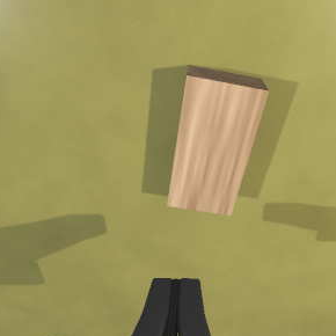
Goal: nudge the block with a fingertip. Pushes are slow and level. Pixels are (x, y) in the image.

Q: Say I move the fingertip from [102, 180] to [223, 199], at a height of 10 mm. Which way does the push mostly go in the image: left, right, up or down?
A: right

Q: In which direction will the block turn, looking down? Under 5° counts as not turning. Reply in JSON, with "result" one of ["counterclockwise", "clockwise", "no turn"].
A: {"result": "counterclockwise"}
